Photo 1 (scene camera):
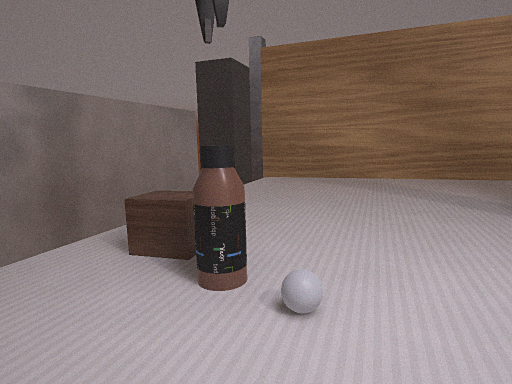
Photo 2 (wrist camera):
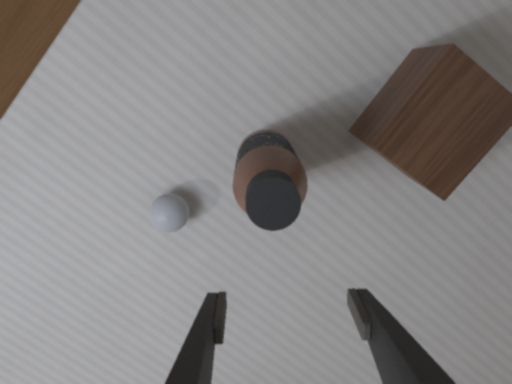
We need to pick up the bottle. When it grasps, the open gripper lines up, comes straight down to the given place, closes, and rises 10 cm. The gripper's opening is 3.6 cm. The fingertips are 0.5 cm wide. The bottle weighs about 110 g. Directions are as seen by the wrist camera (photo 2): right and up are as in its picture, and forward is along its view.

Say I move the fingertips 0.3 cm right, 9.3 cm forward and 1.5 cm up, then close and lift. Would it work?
No

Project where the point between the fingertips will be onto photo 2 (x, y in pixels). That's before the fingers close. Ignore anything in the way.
(279, 223)

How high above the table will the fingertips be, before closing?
11.1 cm

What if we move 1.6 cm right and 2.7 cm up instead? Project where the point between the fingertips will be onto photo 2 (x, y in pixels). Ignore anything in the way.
(339, 208)

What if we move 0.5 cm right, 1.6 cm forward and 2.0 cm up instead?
(296, 227)

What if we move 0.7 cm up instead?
(286, 273)

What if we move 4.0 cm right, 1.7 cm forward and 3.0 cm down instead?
(399, 371)
